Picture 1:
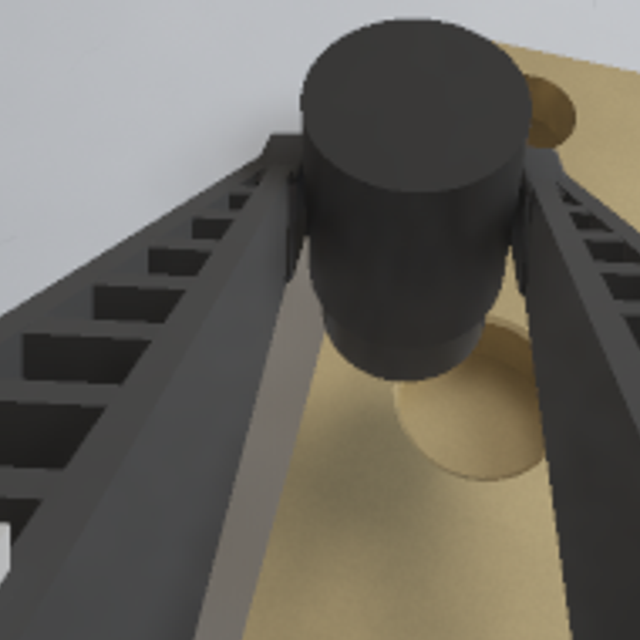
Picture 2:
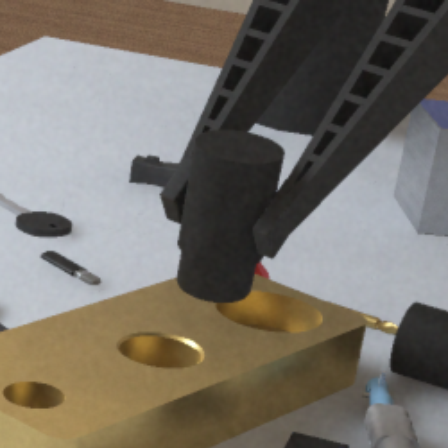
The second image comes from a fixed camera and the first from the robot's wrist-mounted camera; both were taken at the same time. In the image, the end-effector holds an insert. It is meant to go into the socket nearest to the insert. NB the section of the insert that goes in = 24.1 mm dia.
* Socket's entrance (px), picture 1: (481, 393)
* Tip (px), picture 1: (404, 311)
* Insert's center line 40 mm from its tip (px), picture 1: (414, 139)
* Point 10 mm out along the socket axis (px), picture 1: (489, 367)
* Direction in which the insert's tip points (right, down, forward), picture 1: [-0.05, 0.67, 0.74]
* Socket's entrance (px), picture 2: (160, 349)
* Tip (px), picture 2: (213, 286)
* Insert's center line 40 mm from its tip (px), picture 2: (235, 169)
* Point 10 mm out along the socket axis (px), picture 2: (164, 322)
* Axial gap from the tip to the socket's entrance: 27.1 mm
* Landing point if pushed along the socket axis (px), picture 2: (200, 363)
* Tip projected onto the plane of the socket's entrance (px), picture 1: (389, 387)
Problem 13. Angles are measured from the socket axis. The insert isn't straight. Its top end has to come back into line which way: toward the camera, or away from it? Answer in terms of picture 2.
away
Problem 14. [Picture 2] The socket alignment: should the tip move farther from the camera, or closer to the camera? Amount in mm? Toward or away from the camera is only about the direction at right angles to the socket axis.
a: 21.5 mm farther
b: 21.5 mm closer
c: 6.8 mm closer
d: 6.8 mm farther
d
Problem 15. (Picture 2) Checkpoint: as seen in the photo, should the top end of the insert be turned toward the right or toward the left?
left
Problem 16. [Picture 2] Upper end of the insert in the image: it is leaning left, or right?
right
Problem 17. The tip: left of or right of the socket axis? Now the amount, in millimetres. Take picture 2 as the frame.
Right, 13.8 mm
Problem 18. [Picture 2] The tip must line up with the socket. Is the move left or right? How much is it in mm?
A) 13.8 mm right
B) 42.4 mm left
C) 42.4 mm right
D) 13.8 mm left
D
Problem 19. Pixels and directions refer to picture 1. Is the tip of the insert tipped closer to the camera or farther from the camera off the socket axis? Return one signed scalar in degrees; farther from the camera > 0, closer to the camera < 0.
-3
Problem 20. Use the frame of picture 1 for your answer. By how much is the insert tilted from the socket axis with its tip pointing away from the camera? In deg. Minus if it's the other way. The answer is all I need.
-3
